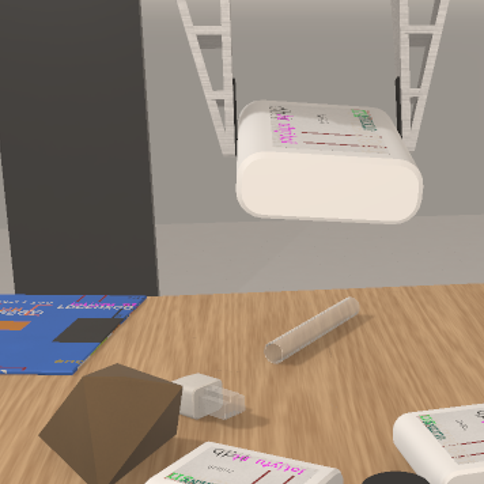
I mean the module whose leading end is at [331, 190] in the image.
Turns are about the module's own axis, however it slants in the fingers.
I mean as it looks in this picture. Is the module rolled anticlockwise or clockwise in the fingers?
Clockwise
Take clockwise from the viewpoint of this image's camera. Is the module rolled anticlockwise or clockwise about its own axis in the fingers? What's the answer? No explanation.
Clockwise
